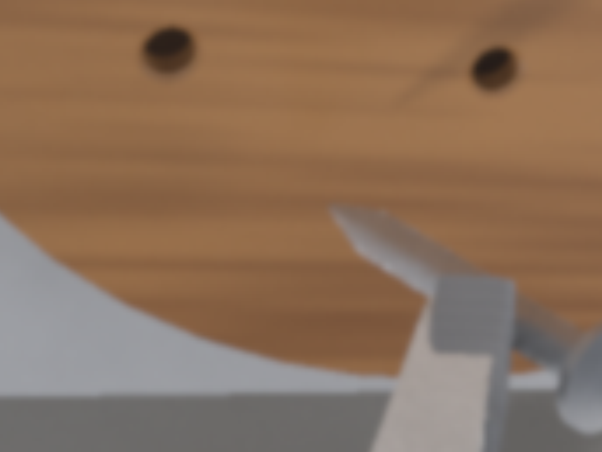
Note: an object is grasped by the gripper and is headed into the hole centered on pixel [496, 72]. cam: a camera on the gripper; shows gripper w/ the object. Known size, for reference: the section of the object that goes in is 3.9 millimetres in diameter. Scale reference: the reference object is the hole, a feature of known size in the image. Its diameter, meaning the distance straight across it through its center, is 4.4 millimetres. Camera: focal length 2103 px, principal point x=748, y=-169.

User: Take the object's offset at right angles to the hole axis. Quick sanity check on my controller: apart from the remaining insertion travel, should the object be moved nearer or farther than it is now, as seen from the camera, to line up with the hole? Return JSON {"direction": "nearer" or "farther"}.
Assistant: {"direction": "nearer"}
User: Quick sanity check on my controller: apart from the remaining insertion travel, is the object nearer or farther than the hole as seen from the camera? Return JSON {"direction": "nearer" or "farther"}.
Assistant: {"direction": "farther"}
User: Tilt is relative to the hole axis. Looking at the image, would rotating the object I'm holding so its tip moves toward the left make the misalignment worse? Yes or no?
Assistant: Yes
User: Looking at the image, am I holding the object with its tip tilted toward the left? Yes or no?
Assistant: Yes
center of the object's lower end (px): x=331, y=206
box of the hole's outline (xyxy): [472, 50, 520, 93]
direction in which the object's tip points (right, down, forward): [-0.72, -0.25, 0.64]
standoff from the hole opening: 6.2 mm
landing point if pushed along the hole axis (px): x=316, y=167
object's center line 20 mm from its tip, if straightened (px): x=385, y=351
